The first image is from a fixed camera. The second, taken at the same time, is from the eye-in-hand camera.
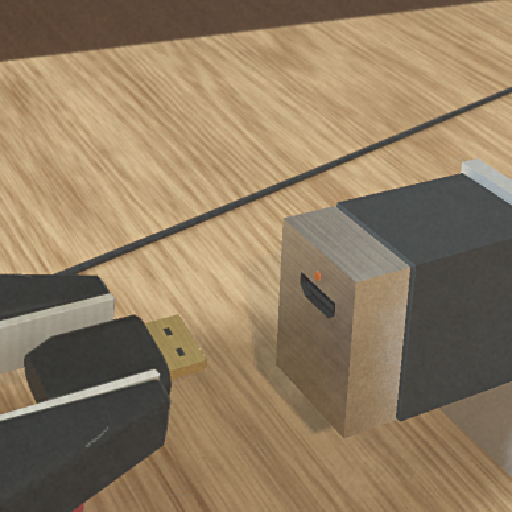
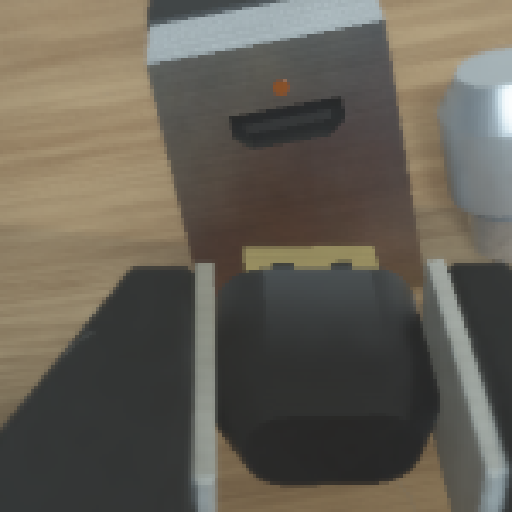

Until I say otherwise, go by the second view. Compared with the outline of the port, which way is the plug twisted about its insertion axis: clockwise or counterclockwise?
It's twisted clockwise.
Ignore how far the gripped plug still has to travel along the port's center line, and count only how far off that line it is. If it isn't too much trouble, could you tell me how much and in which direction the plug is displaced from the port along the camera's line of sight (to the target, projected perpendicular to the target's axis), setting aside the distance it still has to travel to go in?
3 mm away from the camera
